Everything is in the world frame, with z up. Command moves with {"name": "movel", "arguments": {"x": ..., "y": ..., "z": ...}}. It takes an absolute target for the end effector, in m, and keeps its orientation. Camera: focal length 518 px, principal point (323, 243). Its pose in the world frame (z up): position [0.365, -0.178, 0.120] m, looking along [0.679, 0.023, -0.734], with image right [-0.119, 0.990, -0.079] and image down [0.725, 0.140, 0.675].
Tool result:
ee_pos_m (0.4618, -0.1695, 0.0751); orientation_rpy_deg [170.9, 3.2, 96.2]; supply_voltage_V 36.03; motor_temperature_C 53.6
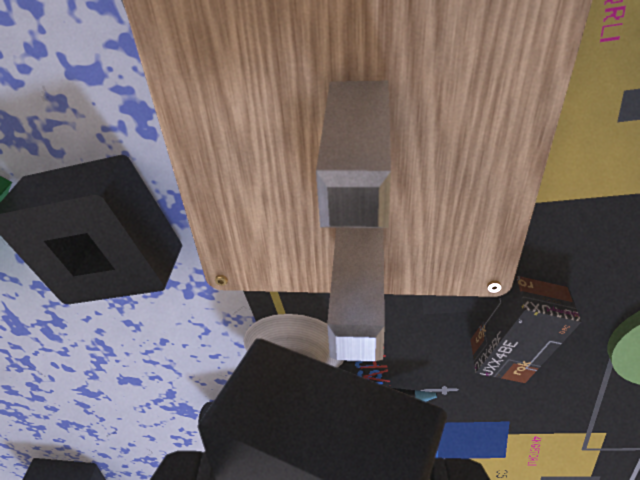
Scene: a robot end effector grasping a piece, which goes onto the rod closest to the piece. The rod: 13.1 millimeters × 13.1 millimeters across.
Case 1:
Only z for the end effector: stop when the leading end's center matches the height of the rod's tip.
{"name": "movel", "arguments": {"x": 0.4618, "y": -0.1695, "z": 0.0541}}
